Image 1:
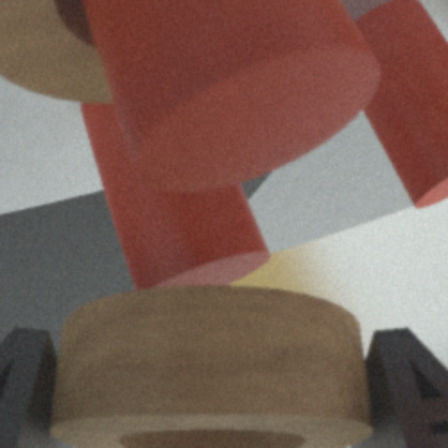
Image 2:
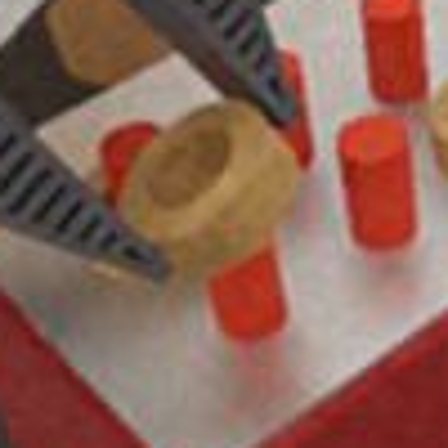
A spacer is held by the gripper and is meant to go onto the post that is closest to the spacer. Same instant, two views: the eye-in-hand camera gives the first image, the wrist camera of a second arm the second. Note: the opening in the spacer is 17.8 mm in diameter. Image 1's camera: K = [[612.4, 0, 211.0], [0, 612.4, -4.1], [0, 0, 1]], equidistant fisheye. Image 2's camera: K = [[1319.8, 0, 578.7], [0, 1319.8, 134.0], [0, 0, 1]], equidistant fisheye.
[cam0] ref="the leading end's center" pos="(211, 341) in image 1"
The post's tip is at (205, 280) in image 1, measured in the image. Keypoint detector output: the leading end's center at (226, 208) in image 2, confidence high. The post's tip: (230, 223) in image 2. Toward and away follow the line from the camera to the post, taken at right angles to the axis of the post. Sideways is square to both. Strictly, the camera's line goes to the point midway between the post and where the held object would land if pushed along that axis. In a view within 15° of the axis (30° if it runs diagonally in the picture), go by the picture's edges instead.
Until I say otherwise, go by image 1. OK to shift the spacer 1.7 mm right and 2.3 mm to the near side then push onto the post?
Not yet. Swing the spacer's rear end 19° right and 15° to the far side, pivoting on its leading end. Then make that move, and slide it straight on.
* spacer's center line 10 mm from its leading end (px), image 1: (211, 433)
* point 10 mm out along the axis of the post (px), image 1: (241, 369)
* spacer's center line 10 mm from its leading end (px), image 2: (193, 172)
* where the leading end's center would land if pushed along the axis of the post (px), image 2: (232, 234)
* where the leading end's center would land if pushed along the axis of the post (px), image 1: (191, 289)
